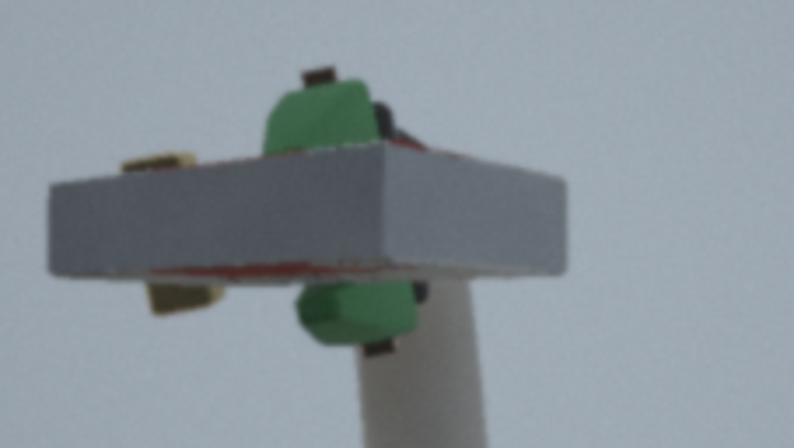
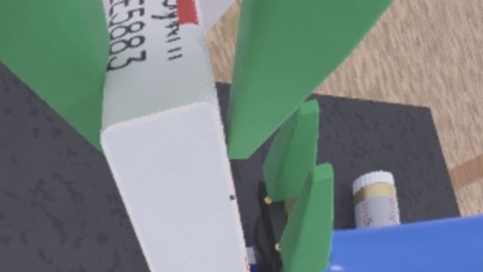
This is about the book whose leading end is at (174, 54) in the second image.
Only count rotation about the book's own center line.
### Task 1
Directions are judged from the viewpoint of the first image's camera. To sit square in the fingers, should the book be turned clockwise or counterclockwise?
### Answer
counterclockwise
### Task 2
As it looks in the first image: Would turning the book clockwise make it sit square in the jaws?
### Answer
no
